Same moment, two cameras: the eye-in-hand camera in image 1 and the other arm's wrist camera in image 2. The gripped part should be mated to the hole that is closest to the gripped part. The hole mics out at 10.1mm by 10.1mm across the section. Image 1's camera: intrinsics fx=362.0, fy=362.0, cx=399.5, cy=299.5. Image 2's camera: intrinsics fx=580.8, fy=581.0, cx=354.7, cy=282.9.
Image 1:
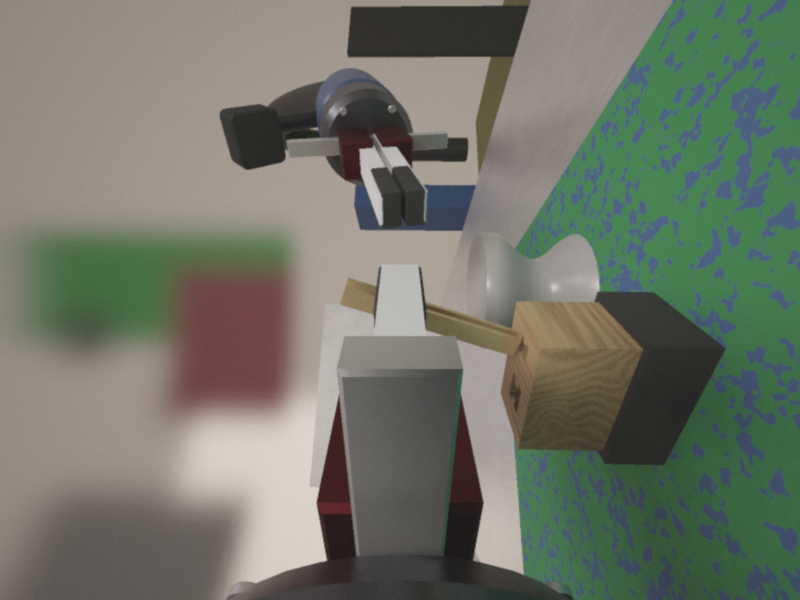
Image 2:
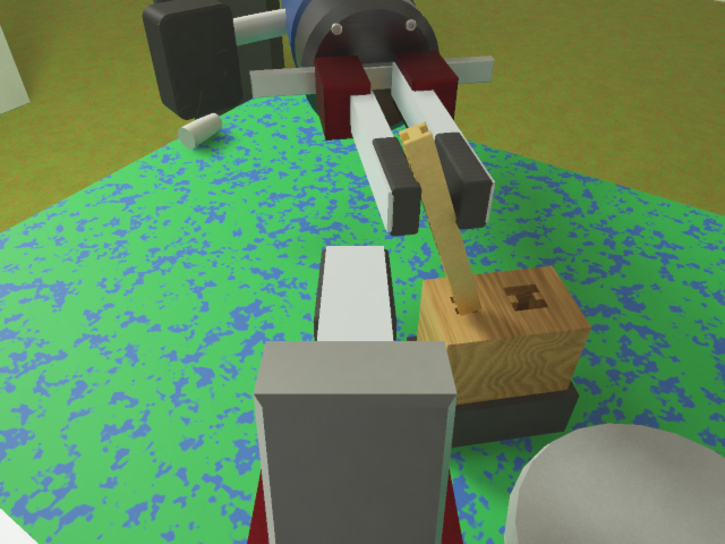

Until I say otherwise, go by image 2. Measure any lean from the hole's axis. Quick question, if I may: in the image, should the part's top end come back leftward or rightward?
It should come back 18° rightward.

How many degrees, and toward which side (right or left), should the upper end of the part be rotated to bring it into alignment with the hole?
18° to the right

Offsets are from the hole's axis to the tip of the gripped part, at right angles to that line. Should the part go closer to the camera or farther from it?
Farther

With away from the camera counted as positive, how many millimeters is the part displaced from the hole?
-3.7 mm

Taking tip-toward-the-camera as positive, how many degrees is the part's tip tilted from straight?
-7 degrees

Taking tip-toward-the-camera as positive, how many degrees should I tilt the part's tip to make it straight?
7 degrees

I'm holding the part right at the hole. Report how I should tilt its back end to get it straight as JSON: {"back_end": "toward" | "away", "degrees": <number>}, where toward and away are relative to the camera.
{"back_end": "away", "degrees": 7}

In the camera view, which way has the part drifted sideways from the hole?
To the right
